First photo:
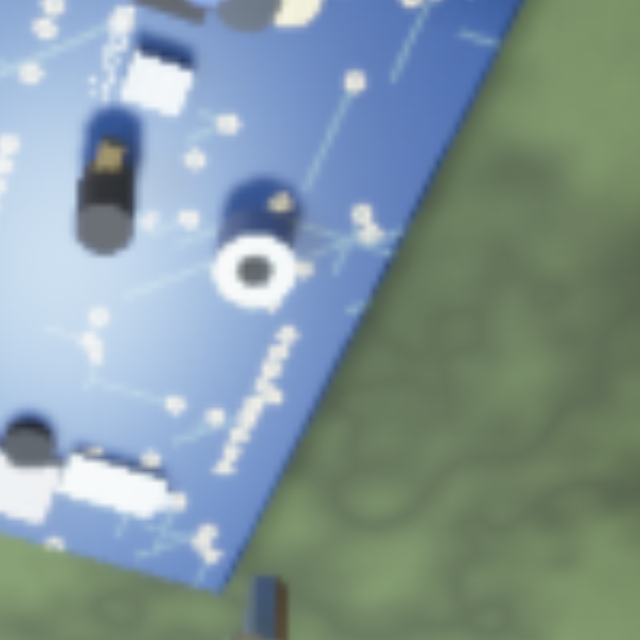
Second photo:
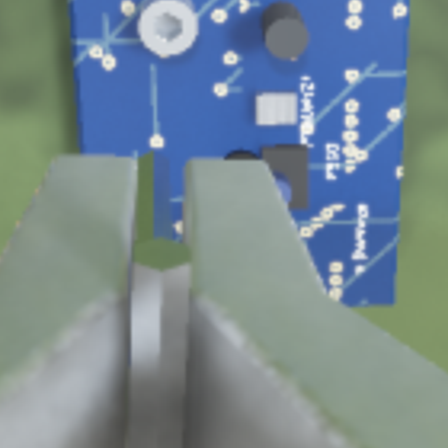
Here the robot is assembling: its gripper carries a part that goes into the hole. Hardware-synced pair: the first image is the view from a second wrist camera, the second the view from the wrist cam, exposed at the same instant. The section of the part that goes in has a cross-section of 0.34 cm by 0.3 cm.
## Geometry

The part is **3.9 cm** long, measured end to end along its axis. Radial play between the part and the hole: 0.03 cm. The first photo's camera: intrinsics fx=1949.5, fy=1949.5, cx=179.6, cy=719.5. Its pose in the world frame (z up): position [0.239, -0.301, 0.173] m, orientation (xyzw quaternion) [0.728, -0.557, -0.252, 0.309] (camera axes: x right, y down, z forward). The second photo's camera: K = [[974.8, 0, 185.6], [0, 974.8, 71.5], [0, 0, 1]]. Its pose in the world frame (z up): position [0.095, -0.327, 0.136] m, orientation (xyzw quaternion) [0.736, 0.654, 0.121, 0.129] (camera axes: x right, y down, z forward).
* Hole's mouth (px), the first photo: (255, 271)
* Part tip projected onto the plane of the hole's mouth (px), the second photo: (159, 23)
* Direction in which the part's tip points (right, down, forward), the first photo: [0.05, -0.72, 0.69]
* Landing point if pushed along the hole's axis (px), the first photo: (263, 280)
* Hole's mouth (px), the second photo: (168, 27)
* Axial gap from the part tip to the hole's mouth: 43.9 mm
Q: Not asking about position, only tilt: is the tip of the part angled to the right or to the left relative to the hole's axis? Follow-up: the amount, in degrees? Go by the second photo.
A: Left, 1°
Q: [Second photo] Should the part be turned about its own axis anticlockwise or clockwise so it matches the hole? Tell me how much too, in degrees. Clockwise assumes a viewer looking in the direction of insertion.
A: Can't tell exactly from this view: probably between 15° clockwise and 16° anticlockwise. A closer look or another angle would help.
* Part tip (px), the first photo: (266, 586)
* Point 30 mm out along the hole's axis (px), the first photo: (256, 469)
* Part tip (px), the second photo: (152, 166)
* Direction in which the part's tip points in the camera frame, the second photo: [-0.04, -0.35, 0.94]
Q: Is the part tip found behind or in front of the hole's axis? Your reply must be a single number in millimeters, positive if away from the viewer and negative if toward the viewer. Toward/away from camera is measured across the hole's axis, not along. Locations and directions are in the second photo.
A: -0.6
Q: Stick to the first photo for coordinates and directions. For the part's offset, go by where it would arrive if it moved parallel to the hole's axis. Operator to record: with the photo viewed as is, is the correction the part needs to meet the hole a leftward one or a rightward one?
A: Leftward
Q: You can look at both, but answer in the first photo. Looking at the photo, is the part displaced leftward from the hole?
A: No
